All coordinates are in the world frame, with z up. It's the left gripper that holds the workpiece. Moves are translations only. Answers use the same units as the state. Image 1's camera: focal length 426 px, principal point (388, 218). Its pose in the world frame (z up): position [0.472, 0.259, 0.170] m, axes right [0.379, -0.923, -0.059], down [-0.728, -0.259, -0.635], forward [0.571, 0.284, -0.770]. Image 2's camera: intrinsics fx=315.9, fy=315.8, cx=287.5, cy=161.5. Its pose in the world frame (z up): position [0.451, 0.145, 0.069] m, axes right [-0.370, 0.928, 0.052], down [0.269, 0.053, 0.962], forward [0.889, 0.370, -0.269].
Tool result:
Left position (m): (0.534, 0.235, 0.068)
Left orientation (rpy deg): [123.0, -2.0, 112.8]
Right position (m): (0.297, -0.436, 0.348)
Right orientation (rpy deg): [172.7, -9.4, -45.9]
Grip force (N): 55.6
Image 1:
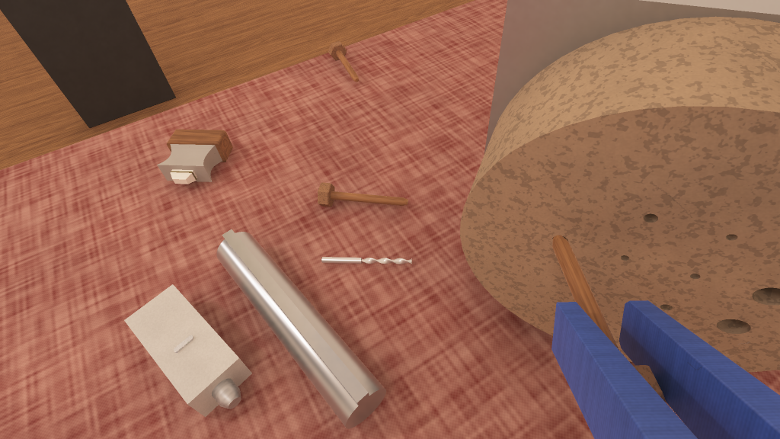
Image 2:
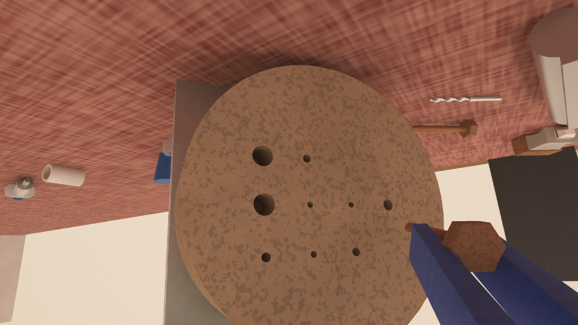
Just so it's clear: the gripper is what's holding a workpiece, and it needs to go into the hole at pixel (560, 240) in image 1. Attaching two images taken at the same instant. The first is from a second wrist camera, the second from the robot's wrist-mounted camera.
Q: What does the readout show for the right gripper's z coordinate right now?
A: 0.348
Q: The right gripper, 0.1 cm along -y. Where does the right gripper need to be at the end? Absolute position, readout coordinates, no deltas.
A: (0.297, -0.437, 0.348)
